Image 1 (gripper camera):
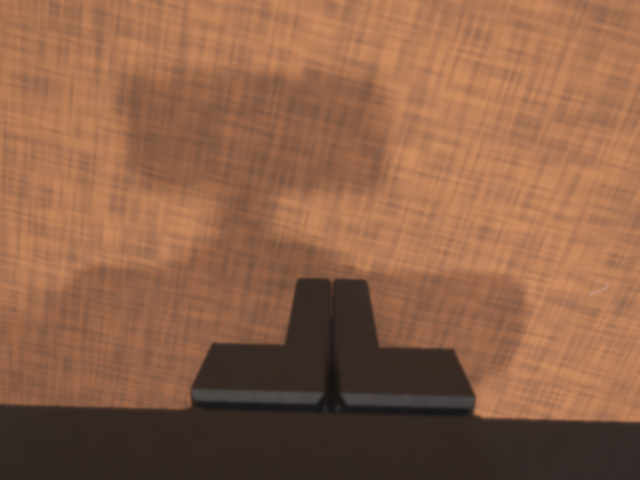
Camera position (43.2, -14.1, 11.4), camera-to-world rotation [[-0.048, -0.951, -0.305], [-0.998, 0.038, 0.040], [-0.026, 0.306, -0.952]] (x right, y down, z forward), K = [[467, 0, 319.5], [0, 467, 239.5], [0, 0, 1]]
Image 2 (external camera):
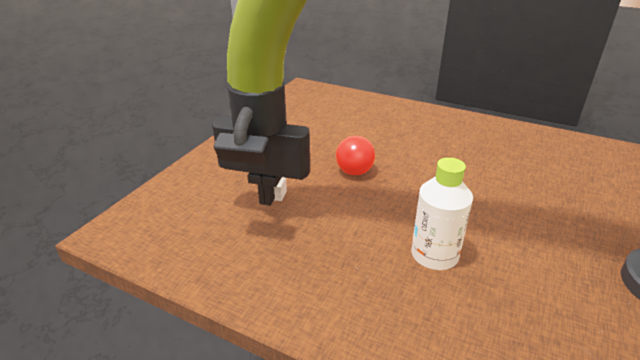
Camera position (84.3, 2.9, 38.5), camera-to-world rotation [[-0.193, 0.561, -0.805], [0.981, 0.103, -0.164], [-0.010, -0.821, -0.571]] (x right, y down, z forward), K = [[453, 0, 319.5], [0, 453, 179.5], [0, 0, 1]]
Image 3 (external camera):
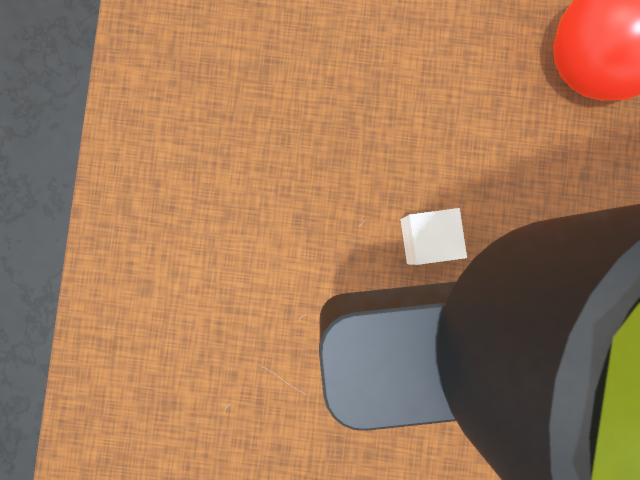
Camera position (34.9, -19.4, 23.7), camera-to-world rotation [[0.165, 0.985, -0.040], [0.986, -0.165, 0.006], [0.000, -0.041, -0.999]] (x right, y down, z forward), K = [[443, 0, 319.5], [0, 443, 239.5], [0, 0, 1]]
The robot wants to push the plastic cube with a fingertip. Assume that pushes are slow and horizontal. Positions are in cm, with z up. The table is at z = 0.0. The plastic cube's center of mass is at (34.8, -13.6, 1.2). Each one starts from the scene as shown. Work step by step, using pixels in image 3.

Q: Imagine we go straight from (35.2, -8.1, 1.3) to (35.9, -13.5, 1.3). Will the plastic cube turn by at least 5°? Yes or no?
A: Center of mass: (431, 237)
Path: (540, 226) to (439, 258)
Looking along the push, its line passes 1.1 cm left of the center of mass.
Pushing on the left turns it clockwise.
Answer: Yes

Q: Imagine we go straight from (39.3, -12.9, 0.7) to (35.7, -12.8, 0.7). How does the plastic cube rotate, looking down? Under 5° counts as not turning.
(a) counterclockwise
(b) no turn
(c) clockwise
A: Center of mass: (431, 237)
Path: (459, 320) to (449, 253)
Looking along the push, its line passes 0.9 cm right of the center of mass.
Pushing on the right turns it counterclockwise.
Answer: a
